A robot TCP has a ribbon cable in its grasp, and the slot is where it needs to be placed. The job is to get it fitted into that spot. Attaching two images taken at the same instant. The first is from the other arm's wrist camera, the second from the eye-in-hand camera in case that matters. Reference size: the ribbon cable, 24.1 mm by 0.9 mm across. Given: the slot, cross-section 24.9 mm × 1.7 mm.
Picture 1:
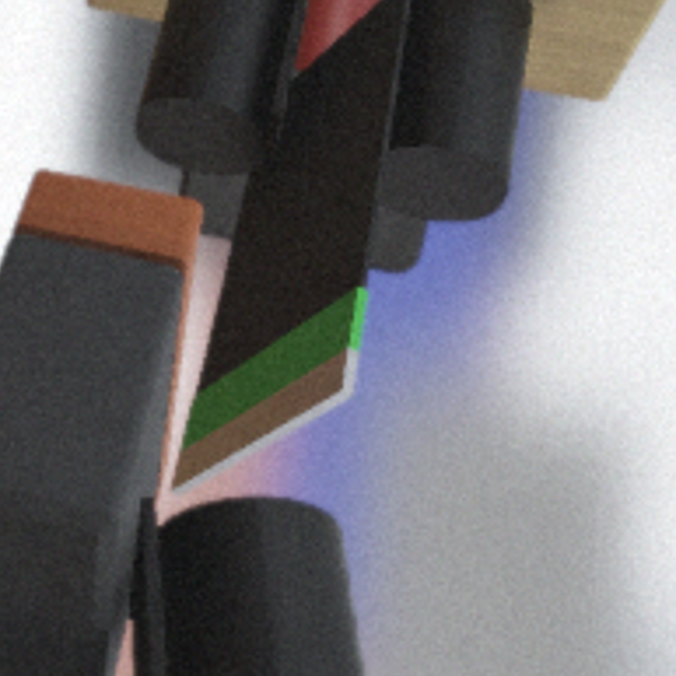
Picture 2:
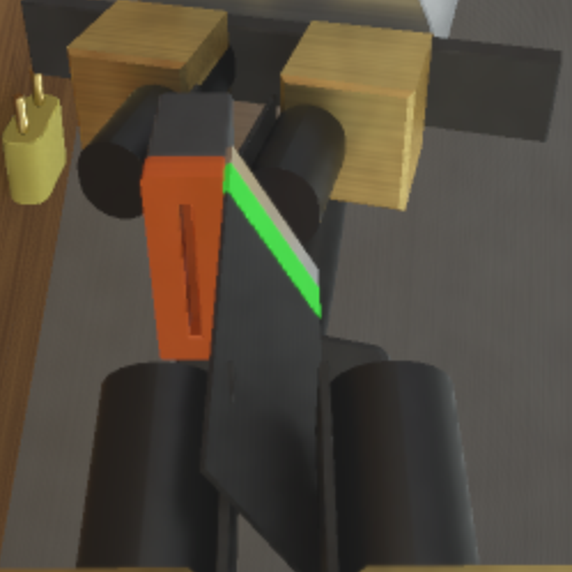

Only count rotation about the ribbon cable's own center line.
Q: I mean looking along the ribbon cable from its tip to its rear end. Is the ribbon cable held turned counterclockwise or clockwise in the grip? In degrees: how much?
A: Clockwise, 29°
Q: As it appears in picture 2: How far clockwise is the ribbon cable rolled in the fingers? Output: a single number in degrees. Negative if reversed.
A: -29
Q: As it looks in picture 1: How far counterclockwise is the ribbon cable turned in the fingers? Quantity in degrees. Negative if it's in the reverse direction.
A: -29
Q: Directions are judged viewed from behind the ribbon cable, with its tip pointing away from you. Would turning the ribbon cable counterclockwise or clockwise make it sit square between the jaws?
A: Clockwise
